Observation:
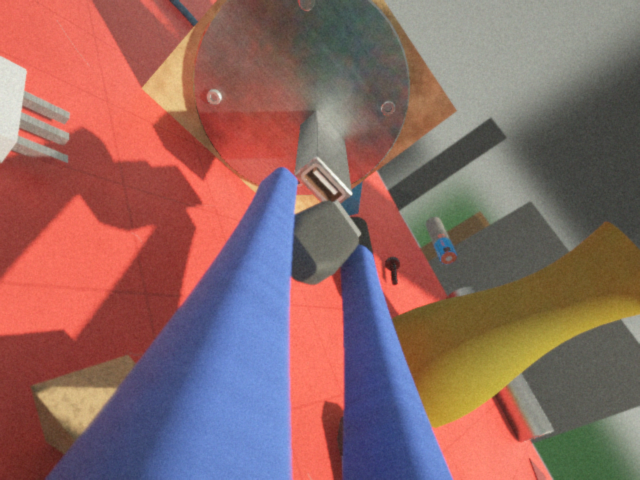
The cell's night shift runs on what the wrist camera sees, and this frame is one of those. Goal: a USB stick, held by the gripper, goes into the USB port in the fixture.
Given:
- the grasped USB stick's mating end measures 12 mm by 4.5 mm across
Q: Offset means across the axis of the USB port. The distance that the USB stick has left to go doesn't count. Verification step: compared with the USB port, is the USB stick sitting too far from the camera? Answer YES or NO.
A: YES
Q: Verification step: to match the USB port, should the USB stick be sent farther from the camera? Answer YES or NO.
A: NO
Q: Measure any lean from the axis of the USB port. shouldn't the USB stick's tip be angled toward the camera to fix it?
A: yes
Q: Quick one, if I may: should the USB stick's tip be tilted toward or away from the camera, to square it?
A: Toward
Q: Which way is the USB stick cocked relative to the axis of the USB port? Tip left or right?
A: Right
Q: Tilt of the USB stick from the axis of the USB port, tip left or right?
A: Right
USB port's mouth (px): (323, 185)
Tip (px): (343, 221)
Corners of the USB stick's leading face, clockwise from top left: (325, 208), (337, 199), (361, 233), (349, 242)
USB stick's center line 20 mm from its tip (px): (323, 235)
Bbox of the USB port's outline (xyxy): [303, 165, 343, 204]
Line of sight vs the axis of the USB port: 27.8°
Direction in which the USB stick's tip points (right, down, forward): [0.29, -0.22, 0.93]
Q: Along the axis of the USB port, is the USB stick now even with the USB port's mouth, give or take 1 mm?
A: No
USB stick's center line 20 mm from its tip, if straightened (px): (347, 265)
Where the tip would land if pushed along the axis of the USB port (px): (342, 203)
